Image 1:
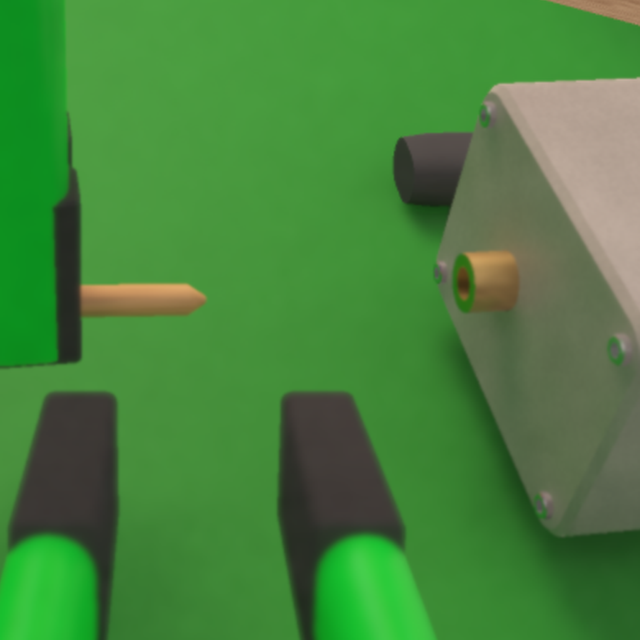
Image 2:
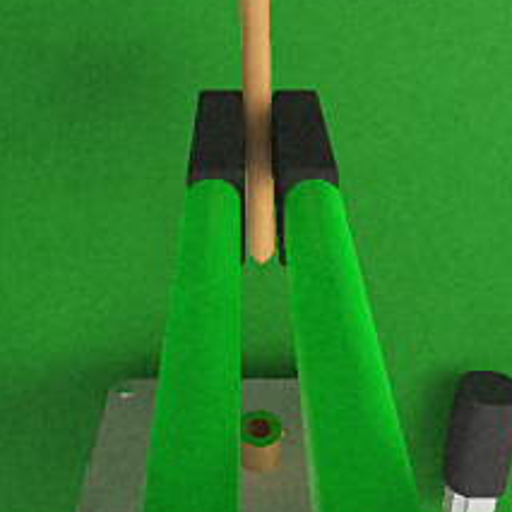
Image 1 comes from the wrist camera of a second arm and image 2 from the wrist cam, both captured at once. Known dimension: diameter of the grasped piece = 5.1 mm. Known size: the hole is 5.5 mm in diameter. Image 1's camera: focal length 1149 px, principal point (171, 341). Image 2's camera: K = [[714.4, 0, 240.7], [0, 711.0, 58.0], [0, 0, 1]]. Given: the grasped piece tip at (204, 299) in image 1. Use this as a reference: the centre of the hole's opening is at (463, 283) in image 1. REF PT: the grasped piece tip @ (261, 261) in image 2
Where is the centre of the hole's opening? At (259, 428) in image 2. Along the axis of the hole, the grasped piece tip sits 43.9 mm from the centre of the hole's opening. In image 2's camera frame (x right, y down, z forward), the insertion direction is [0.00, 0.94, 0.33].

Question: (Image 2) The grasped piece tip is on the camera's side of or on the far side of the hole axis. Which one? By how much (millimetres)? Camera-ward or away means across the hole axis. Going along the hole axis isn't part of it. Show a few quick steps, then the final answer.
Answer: Image 2: tip at (261, 261), hole at (259, 428)
Image 1: tip at (204, 299), hole at (463, 283)
Let g be the gap along the axis, d the offset away from image 2's camera, and s the offset to the right in image 2
s ≈ 0.1 mm
In image 2 it looks 30.2 mm out along the axis: 0.69 g + 0.73 d = 30.2
In image 1 it looks 40.7 mm out along the axis: 0.93 g + 0.28 d + 0.26 s = 40.7
Solving: g = 43.7 mm, d = 0.0 mm
Answer: 0.0 mm
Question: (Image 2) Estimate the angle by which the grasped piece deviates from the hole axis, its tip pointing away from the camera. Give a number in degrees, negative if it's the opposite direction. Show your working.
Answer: If it were straight, the grasped piece would be seen about 55° from end-on
It's seen about 49° from end-on
Its tail end leans 55 - 49 = 6° towards the camera, so its tip points away from the camera
Answer: 6
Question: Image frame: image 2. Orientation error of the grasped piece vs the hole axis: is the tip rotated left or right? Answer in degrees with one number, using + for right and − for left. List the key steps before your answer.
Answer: Tip at (261, 261)
50 mm back along its center line: (255, 37)
If it were straight, that would be at (264, 27)
The difference has a component of 8.9 px left
At about 5.65 px/mm, that's 8.9 / 5.65 = 1.6 mm
Its tail end leans asin(1.6 / 50) = 2° that way, so its tip points right
Answer: 2
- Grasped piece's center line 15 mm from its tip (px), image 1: (113, 301)
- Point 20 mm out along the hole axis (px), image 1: (347, 290)
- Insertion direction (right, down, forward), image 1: [0.99, -0.07, 0.14]
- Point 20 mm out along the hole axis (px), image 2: (260, 356)
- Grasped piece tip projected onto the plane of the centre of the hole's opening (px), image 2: (259, 427)
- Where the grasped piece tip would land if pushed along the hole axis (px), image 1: (463, 283)
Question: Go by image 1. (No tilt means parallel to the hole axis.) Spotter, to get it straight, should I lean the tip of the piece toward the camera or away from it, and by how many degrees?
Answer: Toward the camera, 6°
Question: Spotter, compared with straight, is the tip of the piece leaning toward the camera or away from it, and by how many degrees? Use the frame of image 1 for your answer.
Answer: Away from the camera, 6°
